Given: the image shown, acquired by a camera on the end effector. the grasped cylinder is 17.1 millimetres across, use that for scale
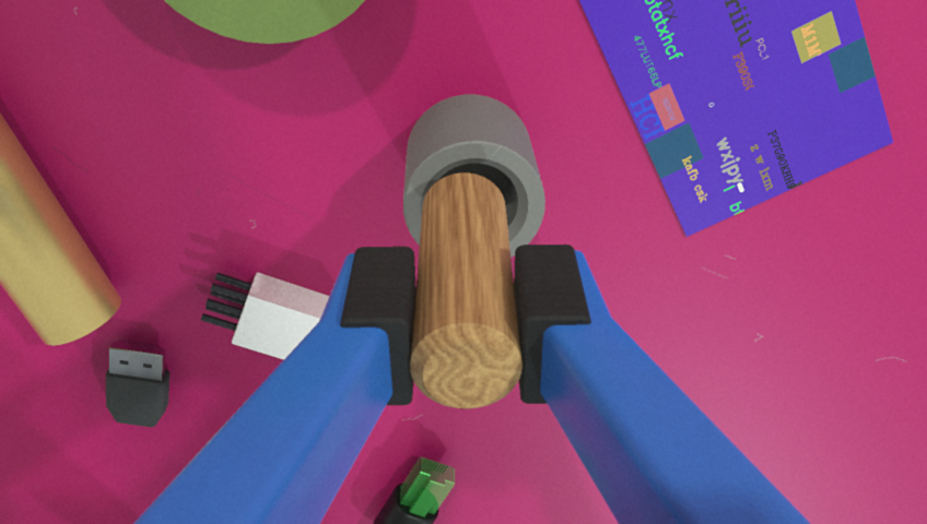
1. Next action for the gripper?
Move the grasped cylinder 2.1 mm right and 2.7 mm to the far side. Then push it straight in.
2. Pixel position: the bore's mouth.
(474,208)
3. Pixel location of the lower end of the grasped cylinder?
(464,205)
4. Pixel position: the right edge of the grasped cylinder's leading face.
(495,203)
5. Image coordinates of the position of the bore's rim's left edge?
(429,211)
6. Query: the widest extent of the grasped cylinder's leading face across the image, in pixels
63 px
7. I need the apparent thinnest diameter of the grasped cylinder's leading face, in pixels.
55 px
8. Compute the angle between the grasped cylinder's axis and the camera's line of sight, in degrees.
29°
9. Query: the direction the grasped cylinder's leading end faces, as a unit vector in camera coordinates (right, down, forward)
[-0.01, -0.54, 0.84]
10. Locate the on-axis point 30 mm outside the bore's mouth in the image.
(481,284)
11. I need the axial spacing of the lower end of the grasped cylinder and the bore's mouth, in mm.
3.7 mm
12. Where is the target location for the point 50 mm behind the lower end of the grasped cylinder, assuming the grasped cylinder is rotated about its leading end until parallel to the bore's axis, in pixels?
(474,354)
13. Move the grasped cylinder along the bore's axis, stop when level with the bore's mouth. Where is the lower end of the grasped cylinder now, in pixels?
(463,197)
